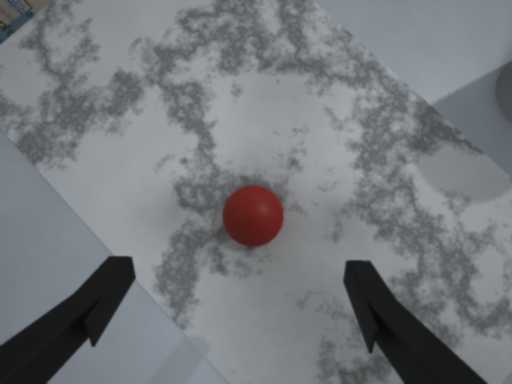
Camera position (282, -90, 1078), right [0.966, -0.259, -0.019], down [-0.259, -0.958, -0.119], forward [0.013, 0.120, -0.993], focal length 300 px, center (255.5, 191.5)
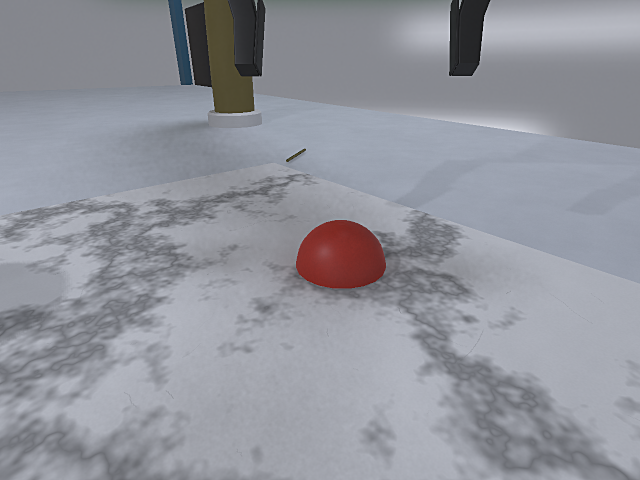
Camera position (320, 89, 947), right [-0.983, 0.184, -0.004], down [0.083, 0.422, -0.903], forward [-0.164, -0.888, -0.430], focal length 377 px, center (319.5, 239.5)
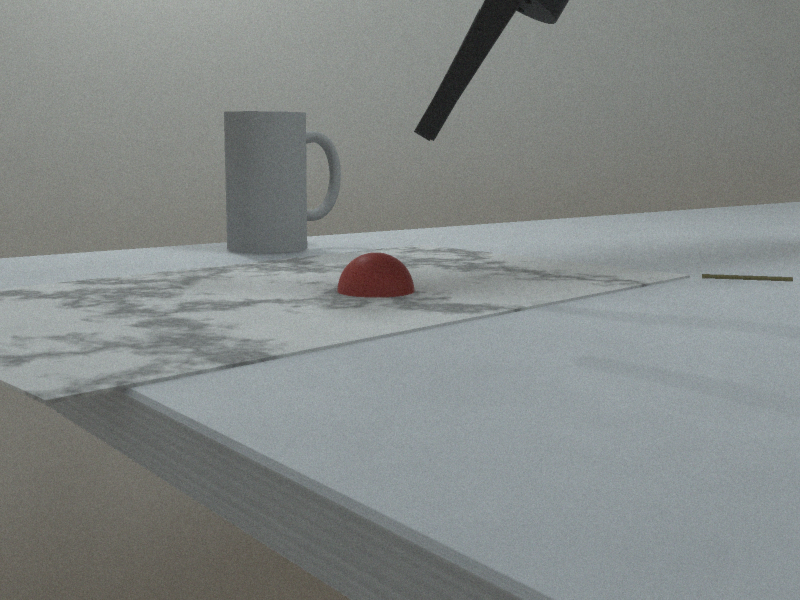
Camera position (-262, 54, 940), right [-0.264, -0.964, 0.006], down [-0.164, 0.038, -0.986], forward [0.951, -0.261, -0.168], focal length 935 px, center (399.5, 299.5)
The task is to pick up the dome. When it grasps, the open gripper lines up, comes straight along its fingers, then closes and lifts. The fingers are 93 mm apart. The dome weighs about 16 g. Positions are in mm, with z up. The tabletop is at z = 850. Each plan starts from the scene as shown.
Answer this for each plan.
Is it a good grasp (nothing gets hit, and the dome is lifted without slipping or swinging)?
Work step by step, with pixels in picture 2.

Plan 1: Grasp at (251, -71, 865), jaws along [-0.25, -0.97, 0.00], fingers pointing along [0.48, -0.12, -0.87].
Open fingertips: (411, 293) and (388, 208)
Their height above the table: 15 mm
Way in: clear.
Between the pads: nothing. They close 7 mm short of it.
Answer: No.

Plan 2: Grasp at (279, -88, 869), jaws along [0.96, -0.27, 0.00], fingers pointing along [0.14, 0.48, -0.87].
Open fingertips: (249, 222) and (427, 228)
Their height above the table: 19 mm
Way in: clear.
The fingers overlap it by 3 mm from their tips.
They meet a corner or a slope.
That's too steep for friction to hold.
Answer: No.
